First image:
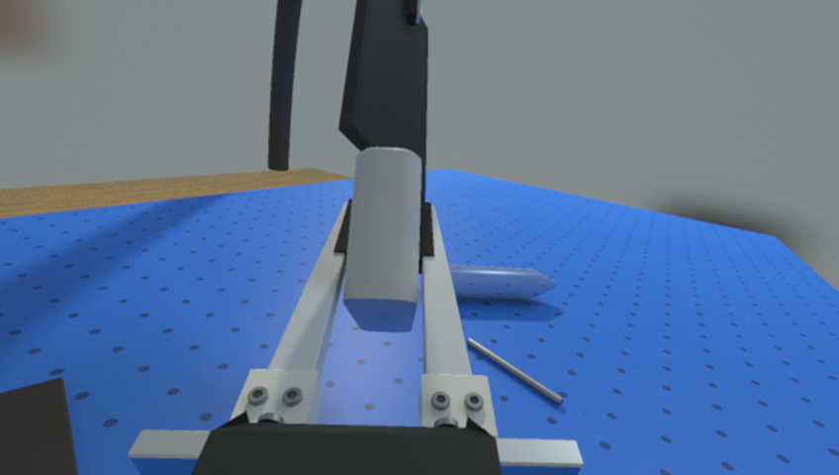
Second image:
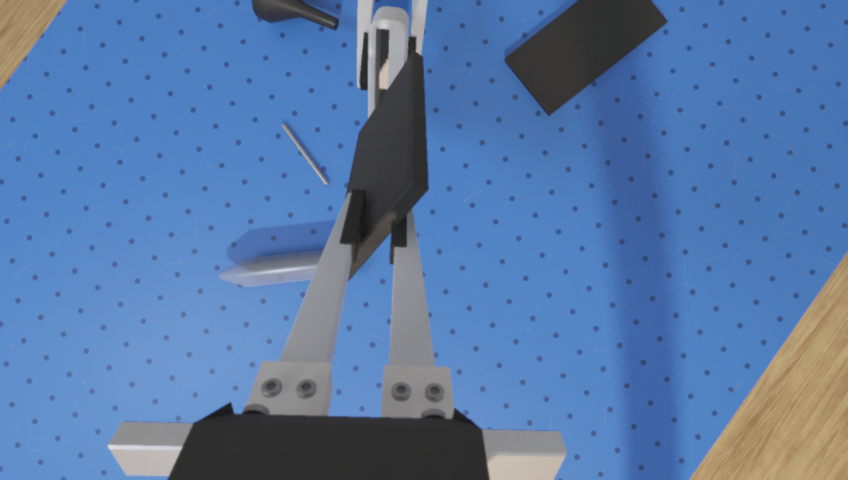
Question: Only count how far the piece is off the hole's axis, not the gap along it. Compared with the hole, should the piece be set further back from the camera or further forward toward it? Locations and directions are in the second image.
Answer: Further forward

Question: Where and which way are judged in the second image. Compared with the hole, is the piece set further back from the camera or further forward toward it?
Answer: Further back

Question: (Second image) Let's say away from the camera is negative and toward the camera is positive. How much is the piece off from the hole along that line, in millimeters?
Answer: -2.6 mm

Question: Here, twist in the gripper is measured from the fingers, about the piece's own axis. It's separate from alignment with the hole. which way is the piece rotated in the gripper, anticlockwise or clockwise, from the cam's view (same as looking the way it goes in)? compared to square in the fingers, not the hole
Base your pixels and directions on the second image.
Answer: clockwise

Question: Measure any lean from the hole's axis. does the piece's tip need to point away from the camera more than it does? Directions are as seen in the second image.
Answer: yes

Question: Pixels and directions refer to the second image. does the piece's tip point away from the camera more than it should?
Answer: no

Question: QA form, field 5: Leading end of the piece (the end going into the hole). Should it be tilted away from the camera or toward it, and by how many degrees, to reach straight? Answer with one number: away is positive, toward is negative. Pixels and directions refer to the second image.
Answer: 6°

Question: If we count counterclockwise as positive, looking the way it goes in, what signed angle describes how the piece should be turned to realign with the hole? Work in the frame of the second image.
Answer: 30°

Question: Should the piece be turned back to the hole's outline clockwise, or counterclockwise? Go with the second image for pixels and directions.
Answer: counterclockwise

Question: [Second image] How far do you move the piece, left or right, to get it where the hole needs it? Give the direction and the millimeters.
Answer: 6.2 mm left
